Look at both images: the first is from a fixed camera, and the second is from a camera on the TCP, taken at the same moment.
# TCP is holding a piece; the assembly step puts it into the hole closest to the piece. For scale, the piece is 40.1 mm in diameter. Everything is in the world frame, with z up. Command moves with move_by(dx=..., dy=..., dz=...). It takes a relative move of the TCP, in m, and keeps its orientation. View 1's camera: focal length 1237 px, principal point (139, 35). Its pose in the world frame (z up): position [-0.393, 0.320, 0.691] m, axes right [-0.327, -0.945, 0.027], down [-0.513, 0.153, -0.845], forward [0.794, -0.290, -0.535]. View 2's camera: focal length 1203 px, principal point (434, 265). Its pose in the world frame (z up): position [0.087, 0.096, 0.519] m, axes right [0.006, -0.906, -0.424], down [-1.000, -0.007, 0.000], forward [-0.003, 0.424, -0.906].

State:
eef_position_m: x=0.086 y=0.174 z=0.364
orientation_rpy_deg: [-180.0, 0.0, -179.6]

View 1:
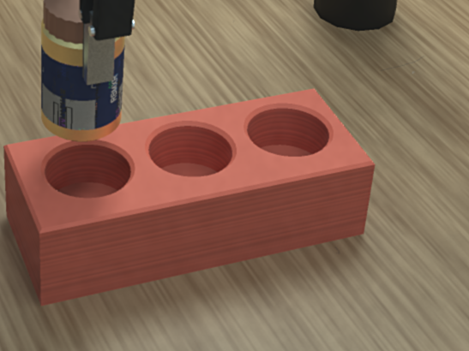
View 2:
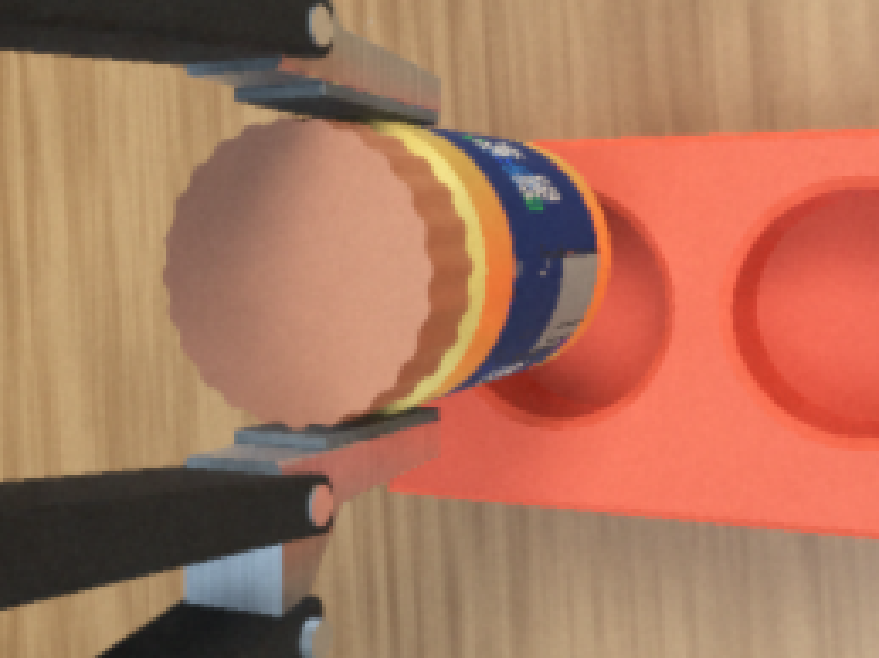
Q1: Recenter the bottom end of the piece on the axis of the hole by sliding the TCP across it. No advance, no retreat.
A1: move_by(dx=-0.010, dy=-0.001, dz=0.000)
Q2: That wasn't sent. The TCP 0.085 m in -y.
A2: move_by(dx=0.000, dy=-0.085, dz=0.000)
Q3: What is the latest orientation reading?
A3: [-180.0, 0.0, -179.6]
